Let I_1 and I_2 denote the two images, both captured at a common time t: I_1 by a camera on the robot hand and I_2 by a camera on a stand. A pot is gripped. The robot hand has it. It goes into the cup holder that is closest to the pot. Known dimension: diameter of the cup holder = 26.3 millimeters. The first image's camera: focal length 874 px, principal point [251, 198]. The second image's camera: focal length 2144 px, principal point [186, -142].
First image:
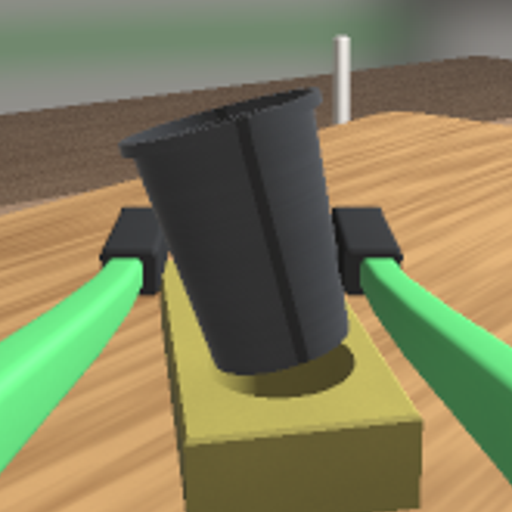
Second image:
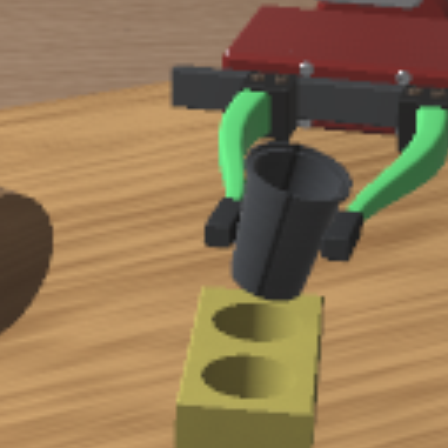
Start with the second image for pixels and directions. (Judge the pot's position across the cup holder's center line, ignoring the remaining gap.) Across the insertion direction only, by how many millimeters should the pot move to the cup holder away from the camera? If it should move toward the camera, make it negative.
-11 mm
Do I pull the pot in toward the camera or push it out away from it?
Pull it in toward the camera, 11 mm.
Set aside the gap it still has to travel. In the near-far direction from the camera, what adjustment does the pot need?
Move it nearer the camera.
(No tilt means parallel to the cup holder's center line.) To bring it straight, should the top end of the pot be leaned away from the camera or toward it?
Lean it 9 degrees away from the camera.
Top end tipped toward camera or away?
toward
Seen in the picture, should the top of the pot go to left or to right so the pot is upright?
left
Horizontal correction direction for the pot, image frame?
left
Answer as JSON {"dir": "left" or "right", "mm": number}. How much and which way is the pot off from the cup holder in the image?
{"dir": "right", "mm": 2}
